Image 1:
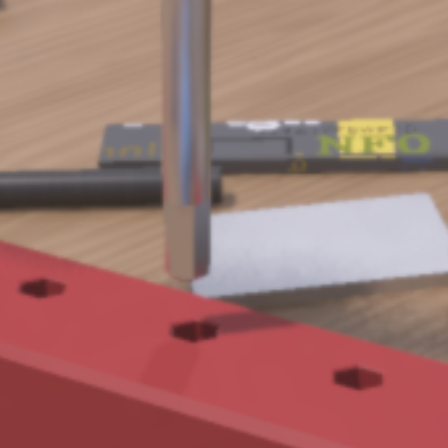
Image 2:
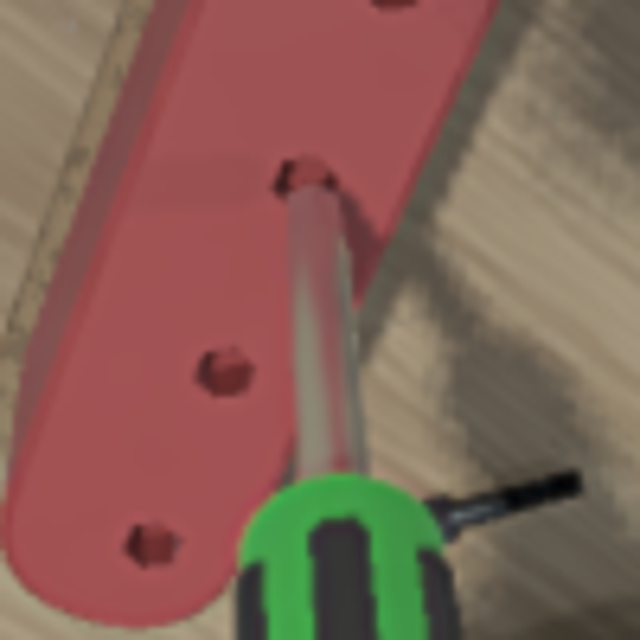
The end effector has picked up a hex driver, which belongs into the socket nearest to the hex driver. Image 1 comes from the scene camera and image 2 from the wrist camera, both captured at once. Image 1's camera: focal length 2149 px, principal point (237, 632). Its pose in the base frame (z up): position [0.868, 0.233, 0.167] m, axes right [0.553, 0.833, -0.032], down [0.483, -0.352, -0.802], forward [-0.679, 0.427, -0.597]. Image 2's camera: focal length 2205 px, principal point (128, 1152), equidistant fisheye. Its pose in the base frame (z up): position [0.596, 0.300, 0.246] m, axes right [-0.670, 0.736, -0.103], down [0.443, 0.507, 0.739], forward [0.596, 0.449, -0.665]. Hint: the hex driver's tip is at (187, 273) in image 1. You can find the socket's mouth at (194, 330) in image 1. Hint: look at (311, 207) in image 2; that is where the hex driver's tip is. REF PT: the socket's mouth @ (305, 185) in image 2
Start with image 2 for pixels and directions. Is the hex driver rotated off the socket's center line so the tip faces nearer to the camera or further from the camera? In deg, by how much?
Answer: 0°

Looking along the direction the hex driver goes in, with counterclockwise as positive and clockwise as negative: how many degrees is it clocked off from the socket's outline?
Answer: 19°

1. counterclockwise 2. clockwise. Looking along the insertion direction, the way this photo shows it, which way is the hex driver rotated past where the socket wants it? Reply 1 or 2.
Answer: 1

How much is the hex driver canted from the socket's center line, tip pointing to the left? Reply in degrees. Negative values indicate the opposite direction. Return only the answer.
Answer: 0

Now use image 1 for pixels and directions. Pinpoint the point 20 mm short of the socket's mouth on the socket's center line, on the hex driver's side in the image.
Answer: (194, 177)

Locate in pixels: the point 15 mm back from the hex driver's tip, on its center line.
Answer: (186, 156)

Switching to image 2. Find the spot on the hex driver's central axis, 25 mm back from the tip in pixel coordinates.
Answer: (322, 324)

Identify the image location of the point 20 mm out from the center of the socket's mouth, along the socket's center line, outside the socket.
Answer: (313, 272)

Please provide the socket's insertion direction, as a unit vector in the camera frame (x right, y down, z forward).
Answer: [0.03, -0.76, 0.65]

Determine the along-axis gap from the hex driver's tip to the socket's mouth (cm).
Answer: 0.7 cm

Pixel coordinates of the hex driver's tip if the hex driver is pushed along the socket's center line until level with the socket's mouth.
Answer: (308, 176)

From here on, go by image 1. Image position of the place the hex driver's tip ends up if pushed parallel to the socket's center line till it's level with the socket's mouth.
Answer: (187, 328)
